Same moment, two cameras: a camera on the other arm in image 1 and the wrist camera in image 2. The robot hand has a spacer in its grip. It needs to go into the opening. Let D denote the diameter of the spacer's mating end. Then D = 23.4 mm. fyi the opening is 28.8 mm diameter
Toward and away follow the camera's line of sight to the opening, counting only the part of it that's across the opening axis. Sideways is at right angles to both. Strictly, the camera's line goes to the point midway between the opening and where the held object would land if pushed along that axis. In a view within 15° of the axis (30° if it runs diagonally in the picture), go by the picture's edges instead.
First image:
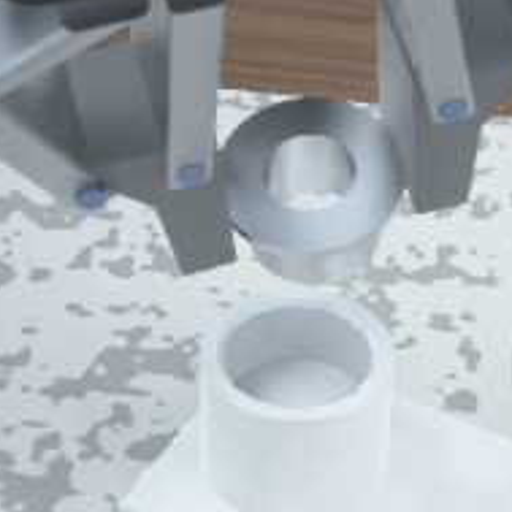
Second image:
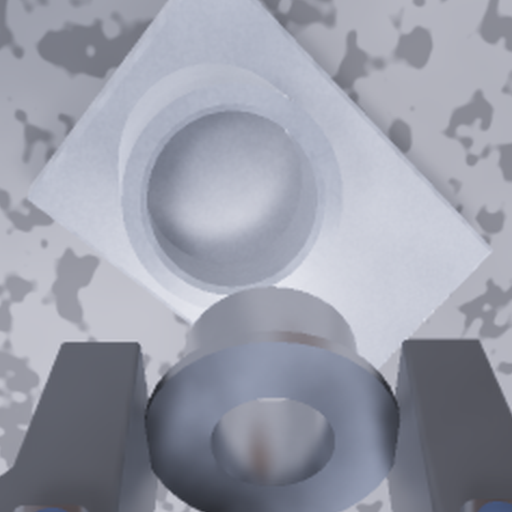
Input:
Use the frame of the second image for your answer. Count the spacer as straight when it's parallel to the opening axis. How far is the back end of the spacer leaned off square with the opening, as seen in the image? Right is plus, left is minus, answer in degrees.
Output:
-14.1°

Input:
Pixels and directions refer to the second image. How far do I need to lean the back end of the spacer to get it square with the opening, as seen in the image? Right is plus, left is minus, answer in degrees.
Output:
14.1°

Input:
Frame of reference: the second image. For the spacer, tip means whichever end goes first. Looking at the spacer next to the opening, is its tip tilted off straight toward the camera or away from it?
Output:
Its tip is tilted off toward the camera.

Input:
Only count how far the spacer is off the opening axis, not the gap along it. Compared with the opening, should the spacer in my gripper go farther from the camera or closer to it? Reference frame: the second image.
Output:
It should go closer to the camera.

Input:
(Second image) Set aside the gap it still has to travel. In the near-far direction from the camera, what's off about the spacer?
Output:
It's too far from the camera.

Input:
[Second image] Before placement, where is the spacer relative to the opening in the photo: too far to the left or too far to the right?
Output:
It's too far to the left.

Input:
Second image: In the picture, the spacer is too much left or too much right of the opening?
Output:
Too much left

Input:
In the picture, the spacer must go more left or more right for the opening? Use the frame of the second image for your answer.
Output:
More right
